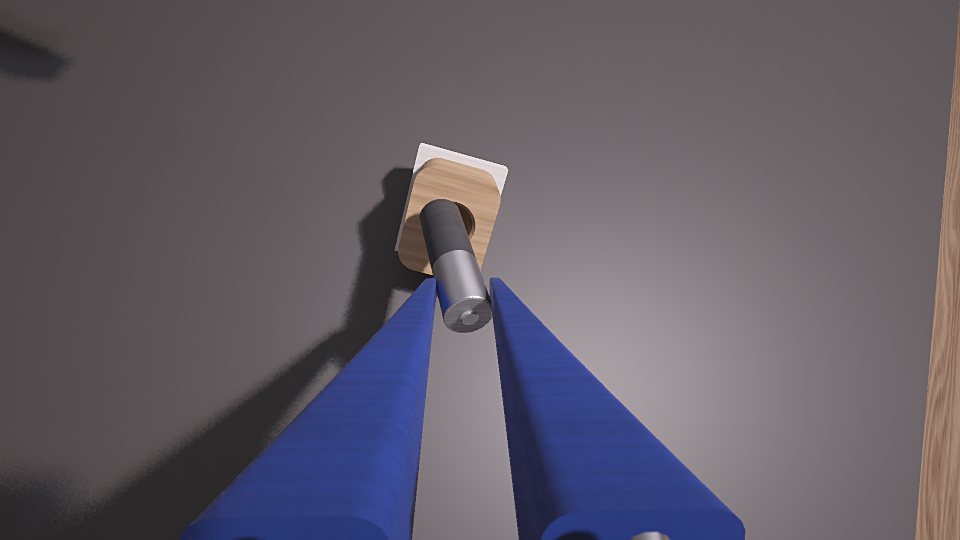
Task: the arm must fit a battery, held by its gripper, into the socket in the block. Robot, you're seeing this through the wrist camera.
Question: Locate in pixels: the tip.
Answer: x=439, y=215

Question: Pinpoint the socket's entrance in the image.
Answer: x=450, y=225

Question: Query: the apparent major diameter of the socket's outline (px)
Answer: 43

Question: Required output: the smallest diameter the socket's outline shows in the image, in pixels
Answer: 41

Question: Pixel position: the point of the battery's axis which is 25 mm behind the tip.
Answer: x=452, y=259

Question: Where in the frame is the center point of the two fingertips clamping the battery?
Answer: x=462, y=286

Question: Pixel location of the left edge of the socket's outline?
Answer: x=429, y=225

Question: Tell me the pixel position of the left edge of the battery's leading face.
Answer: x=419, y=217

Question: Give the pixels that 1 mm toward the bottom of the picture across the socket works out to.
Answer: 2.7

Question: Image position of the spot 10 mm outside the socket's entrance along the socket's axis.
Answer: x=450, y=233

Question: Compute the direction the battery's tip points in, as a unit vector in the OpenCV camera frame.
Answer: [-0.21, -0.63, 0.75]

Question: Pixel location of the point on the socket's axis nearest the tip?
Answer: x=450, y=228

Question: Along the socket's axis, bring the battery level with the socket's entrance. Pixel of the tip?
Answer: x=440, y=212

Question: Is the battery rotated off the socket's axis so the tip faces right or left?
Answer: left

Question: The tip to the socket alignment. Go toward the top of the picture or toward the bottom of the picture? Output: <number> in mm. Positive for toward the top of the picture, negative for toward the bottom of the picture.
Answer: -5

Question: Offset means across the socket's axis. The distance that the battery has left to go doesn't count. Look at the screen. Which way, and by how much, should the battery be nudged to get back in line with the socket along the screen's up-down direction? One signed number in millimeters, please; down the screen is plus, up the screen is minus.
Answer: +5 mm

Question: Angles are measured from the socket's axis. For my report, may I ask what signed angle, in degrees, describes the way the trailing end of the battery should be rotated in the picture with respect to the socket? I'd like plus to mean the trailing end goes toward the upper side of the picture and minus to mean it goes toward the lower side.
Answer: +20.3°

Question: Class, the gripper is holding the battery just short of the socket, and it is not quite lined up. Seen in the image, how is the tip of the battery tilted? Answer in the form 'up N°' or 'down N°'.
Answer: up 20.3°
